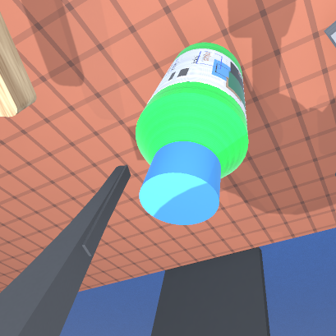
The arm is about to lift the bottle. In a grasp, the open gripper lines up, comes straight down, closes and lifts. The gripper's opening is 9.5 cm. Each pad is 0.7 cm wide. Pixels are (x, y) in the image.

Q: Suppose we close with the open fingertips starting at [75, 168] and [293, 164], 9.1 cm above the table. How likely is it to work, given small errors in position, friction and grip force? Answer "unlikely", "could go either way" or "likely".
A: likely
